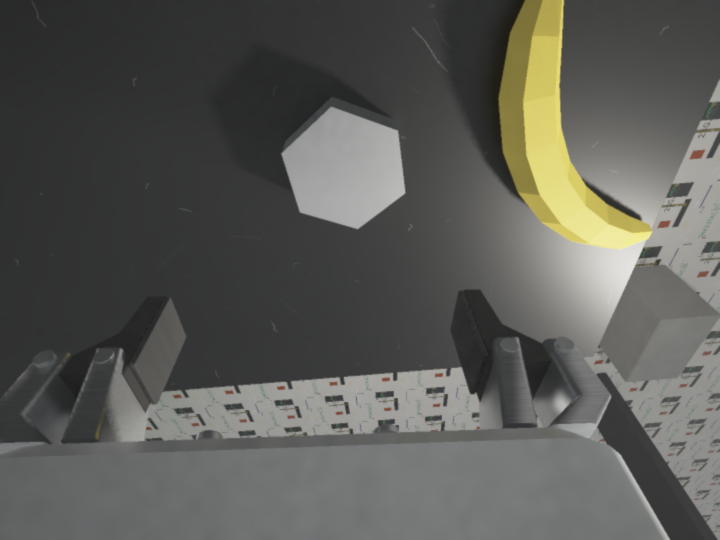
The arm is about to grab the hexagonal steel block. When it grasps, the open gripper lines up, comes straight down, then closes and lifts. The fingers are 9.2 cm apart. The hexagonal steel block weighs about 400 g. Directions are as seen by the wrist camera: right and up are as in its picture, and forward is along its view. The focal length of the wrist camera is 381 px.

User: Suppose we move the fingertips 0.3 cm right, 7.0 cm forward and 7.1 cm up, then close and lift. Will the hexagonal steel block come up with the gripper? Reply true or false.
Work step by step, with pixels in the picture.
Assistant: Open fingertips: [250, 162] and [427, 160]
Their height above the table: 0.8 cm
Way in: clear.
The fingers overlap it by 1.0 cm from their tips.
Width at the pads: 6.0 cm
Once gripped, the pads press on it about 10° from head-on.
Weight: about 400 g
Center of mass: [345, 167], 0.3 cm horizontally from the middle of where it's gripped
The pads can hold that.
Answer: true

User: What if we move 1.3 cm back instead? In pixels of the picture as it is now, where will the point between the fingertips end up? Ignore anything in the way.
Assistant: [313, 318]

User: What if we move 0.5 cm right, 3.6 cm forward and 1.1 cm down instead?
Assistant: [338, 329]

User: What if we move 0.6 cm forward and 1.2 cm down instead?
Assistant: [320, 345]

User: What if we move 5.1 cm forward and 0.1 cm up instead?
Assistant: [330, 298]

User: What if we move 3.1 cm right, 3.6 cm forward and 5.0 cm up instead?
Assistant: [398, 187]

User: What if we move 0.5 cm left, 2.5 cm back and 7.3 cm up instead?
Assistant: [291, 56]

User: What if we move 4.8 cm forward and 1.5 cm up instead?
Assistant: [329, 270]

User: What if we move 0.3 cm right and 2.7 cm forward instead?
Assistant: [332, 306]
